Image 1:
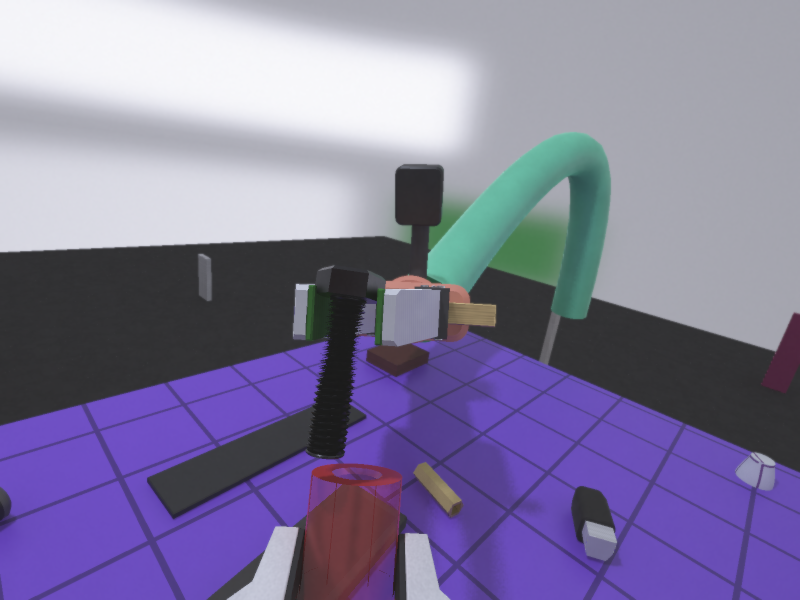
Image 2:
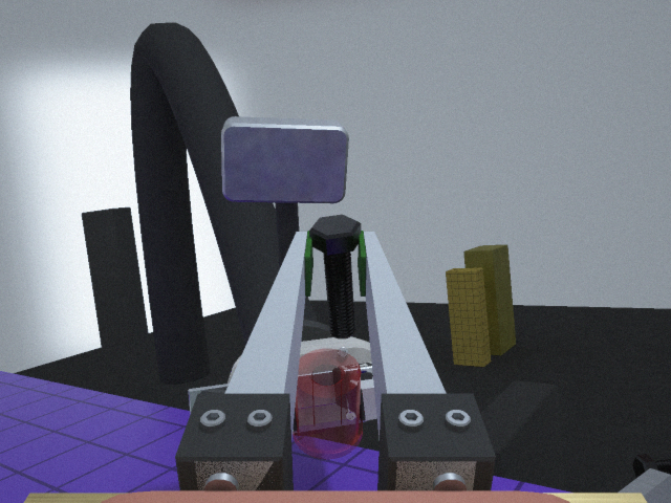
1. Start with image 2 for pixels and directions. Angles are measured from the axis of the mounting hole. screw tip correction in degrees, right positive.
-4

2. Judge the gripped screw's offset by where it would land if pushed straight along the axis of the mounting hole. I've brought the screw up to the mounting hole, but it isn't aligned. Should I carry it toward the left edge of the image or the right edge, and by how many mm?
The left edge, 6 mm

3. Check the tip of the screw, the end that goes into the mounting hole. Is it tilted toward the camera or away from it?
Toward the camera

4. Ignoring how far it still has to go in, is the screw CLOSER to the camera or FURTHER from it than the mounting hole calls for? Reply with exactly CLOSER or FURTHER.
FURTHER

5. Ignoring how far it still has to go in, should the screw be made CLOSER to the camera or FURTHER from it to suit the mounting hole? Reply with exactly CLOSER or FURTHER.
CLOSER
